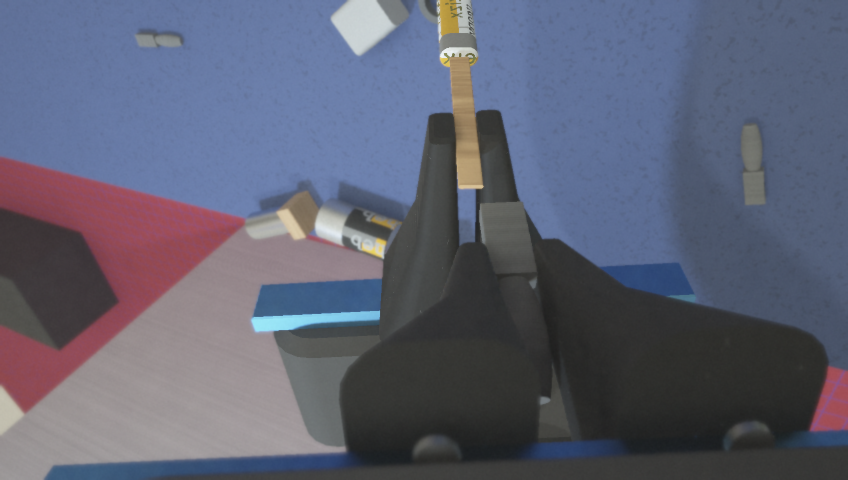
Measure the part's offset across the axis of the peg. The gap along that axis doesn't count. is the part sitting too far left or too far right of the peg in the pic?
too far right
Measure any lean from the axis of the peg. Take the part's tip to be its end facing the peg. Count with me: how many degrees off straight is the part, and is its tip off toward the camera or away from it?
2 degrees, away from the camera.
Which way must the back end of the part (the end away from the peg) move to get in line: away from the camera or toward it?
Away from the camera
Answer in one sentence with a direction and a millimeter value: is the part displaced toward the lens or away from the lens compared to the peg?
It is displaced 8.1 mm away from the lens.
